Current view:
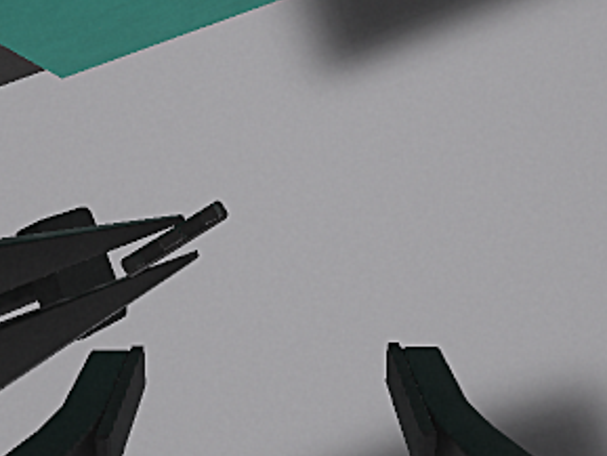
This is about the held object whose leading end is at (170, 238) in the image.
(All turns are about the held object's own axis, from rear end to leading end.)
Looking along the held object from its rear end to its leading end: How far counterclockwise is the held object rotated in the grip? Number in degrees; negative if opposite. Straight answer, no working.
-10
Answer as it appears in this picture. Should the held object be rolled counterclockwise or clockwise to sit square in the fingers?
clockwise
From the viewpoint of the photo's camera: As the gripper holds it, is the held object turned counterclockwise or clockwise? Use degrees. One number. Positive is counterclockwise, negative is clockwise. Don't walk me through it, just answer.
10
